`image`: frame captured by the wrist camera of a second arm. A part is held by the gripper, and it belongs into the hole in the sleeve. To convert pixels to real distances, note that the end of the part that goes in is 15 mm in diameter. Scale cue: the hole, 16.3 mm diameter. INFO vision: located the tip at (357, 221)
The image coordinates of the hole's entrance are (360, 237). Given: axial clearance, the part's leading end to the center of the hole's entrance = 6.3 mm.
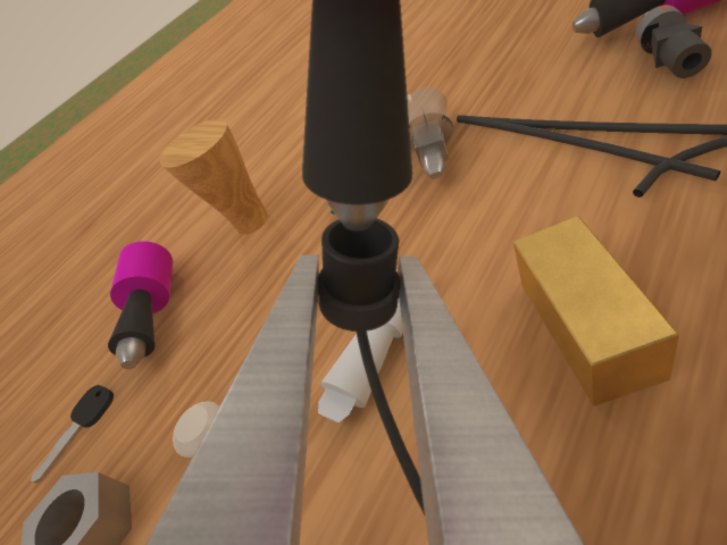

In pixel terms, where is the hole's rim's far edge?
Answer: (360, 218)

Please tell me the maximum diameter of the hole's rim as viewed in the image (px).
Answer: 64 px

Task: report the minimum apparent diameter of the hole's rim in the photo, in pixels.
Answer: 40 px

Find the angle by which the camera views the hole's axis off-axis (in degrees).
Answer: 51°

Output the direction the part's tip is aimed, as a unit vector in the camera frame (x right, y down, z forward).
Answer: [-0.01, 0.72, 0.69]

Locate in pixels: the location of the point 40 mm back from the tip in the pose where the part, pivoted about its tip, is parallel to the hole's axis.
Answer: (362, 47)

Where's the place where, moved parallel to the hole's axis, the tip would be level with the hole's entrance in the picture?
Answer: (357, 241)

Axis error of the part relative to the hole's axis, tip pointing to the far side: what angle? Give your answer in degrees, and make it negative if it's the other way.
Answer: 1

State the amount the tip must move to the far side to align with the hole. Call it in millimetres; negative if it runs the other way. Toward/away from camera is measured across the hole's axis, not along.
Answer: 2

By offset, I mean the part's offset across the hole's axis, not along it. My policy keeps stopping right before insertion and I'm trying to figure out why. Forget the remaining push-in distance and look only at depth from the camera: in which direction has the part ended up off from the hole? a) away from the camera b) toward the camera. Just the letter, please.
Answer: b

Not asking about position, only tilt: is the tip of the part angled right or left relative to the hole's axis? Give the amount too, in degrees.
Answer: right, 1°

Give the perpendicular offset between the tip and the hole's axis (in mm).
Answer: 2 mm
